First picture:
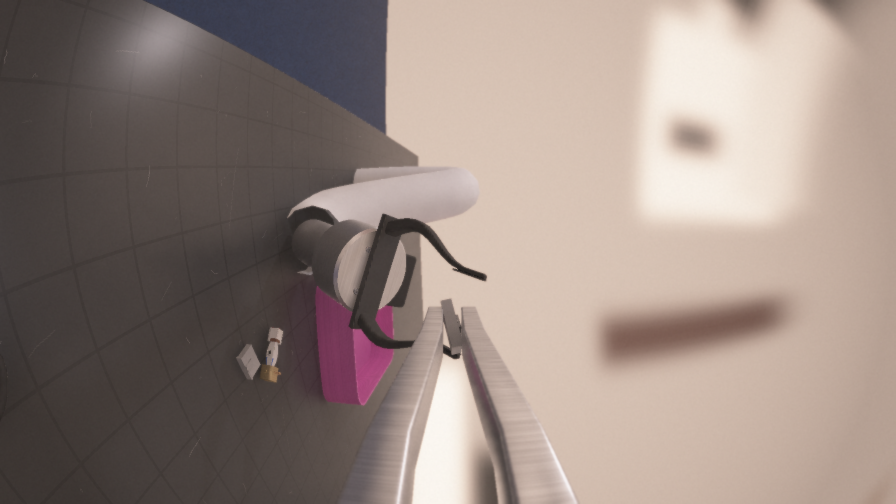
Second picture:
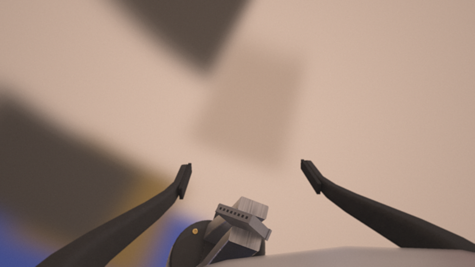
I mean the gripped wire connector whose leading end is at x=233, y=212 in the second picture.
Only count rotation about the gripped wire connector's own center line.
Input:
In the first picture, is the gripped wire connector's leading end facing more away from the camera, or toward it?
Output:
Away

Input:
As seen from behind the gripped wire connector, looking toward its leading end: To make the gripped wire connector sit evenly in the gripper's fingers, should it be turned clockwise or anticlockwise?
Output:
Clockwise

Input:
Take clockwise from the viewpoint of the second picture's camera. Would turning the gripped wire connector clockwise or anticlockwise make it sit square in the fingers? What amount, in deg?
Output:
Anticlockwise, 13 degrees

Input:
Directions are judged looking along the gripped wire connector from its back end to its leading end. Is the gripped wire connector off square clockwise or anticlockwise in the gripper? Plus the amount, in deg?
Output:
Anticlockwise, 13 degrees
